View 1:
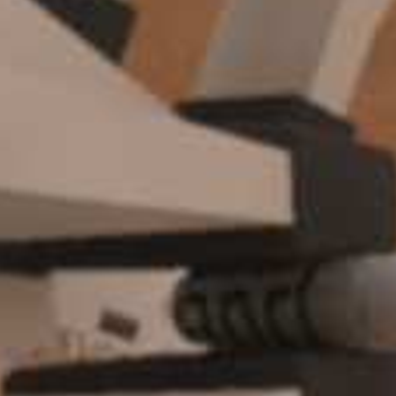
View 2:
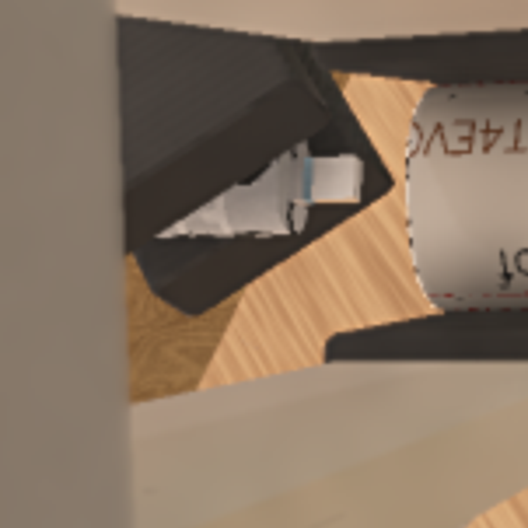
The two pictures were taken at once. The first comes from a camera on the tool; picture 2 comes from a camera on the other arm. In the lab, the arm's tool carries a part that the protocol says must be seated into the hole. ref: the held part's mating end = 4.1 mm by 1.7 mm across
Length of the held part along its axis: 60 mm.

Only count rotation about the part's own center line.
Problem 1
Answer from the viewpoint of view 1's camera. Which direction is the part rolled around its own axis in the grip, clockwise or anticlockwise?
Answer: Clockwise
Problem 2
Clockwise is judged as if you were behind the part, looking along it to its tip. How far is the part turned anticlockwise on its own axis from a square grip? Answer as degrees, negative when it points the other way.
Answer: -8.7
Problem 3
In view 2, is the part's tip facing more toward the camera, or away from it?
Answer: Toward
